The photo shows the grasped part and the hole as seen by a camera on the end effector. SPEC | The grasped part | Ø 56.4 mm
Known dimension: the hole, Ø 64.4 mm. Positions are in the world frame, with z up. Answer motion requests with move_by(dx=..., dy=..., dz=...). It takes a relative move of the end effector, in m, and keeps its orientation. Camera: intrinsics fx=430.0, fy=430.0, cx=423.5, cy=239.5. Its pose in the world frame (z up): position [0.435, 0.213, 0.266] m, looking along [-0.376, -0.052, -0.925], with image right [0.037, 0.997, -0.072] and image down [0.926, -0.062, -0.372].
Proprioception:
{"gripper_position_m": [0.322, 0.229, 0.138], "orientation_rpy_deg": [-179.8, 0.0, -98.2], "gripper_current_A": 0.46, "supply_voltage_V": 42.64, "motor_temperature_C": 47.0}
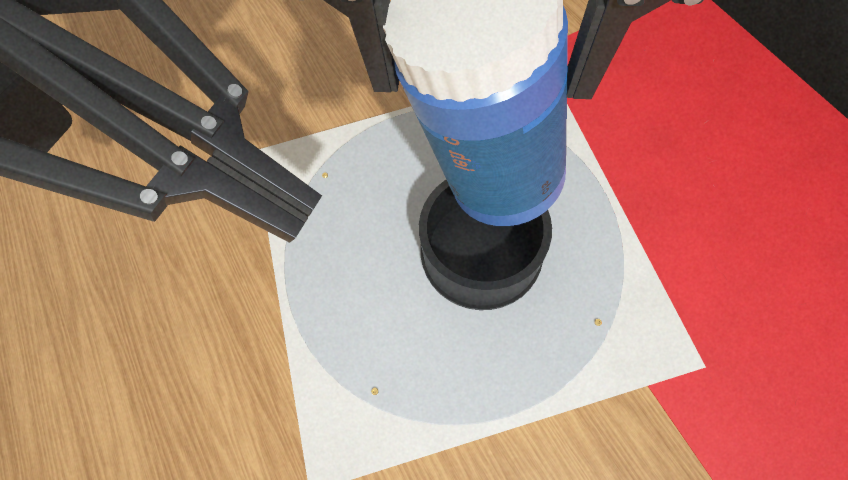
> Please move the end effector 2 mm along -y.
move_by(dx=0.000, dy=-0.002, dz=0.000)
